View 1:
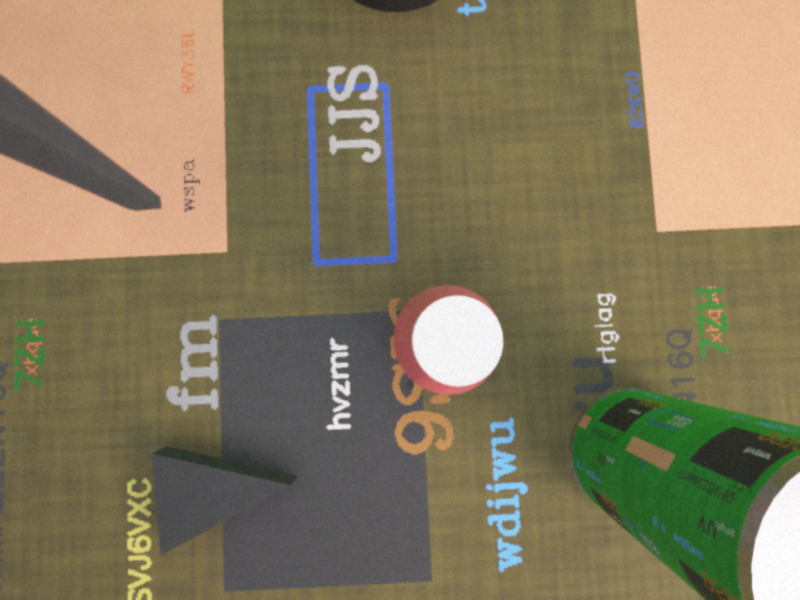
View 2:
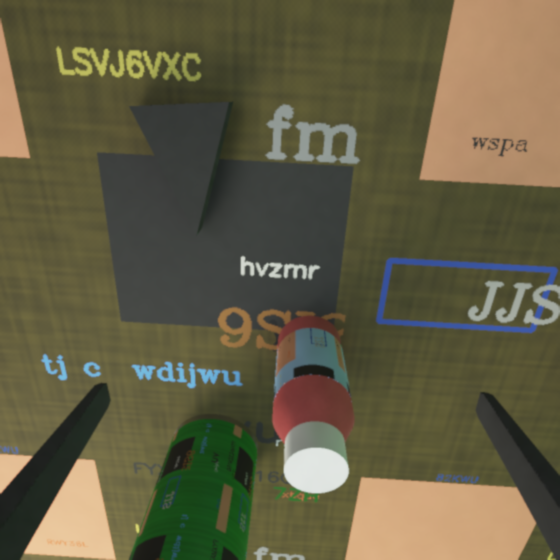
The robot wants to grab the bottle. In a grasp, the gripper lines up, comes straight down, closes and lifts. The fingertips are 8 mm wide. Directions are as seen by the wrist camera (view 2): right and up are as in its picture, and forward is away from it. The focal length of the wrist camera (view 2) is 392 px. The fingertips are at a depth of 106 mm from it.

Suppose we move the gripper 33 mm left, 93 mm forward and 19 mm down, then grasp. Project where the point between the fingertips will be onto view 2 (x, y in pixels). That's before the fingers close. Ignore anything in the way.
[220, 379]

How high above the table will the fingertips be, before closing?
61 mm

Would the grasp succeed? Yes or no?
No
